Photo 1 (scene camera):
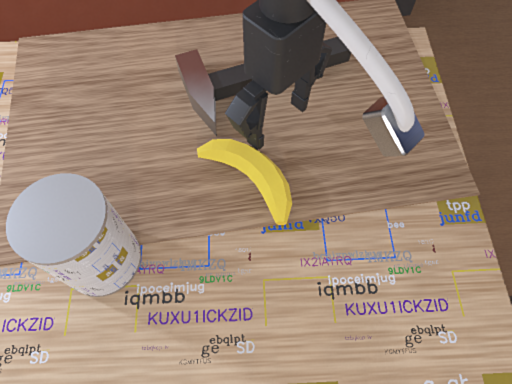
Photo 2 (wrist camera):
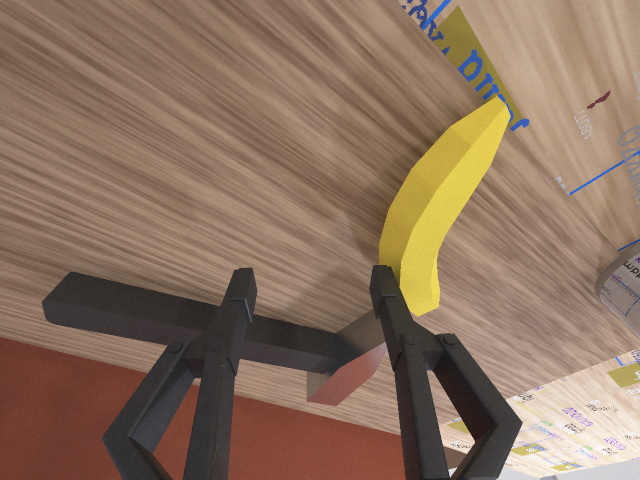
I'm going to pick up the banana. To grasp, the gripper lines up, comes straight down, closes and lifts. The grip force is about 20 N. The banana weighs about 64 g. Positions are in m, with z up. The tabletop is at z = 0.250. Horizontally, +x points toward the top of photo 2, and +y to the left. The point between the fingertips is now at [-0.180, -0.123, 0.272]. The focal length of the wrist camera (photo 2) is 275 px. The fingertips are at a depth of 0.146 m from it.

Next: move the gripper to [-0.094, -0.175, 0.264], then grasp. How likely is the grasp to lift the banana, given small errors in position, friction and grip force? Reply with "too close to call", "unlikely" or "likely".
unlikely

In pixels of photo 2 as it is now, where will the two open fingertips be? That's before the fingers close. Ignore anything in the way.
[370, 93] and [537, 92]

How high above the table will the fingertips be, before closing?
0.014 m
